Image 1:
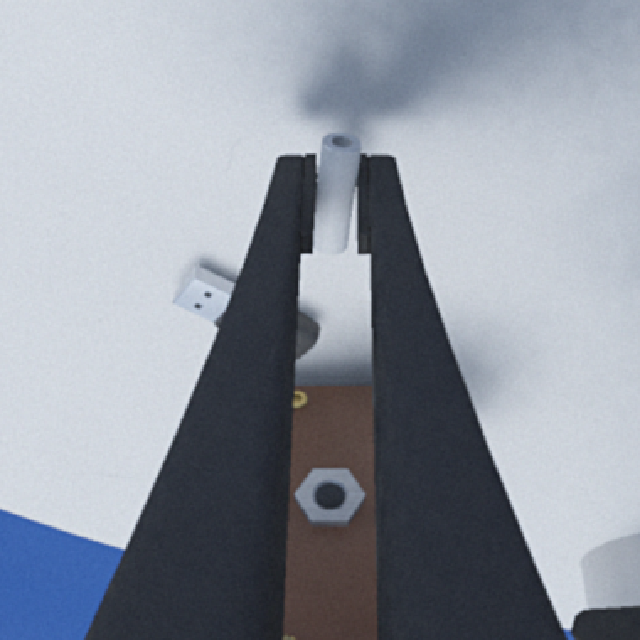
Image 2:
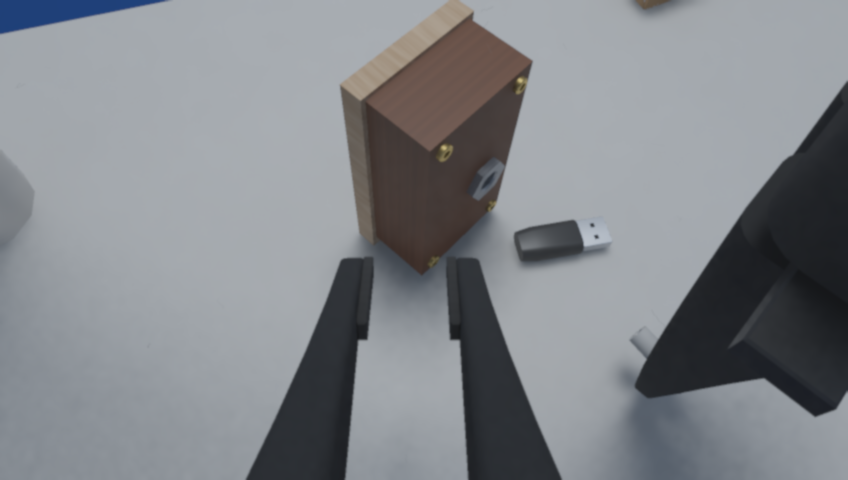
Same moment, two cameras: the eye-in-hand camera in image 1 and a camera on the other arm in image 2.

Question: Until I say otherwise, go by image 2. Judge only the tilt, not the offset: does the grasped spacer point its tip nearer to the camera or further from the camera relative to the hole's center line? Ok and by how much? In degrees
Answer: Nearer, 4 deg

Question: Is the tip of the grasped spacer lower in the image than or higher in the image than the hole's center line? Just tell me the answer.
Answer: Lower

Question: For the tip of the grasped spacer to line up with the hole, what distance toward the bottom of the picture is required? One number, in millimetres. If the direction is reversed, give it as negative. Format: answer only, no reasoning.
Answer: -9.7

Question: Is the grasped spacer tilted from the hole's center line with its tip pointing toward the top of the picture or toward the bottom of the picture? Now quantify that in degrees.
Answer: Up, 9 deg

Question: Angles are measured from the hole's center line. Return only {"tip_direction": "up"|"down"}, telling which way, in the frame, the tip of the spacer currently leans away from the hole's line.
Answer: {"tip_direction": "up"}

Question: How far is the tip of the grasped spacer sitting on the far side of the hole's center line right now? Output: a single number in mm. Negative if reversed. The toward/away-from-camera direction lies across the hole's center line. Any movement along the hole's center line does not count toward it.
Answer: 16.4

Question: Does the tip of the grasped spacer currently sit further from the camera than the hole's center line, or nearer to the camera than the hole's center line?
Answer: Further
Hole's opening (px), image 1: (330, 494)
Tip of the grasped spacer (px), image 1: (328, 243)
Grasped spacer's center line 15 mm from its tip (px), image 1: (337, 179)
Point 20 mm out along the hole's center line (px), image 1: (328, 454)
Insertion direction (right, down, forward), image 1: [0.00, 0.82, 0.57]
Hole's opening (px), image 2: (489, 181)
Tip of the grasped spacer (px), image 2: (637, 332)
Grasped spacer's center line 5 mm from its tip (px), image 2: (647, 344)
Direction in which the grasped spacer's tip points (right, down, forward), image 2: [-0.64, -0.74, 0.22]
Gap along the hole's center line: 69.2 mm
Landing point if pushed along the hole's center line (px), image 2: (481, 210)
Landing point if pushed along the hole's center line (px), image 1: (333, 431)
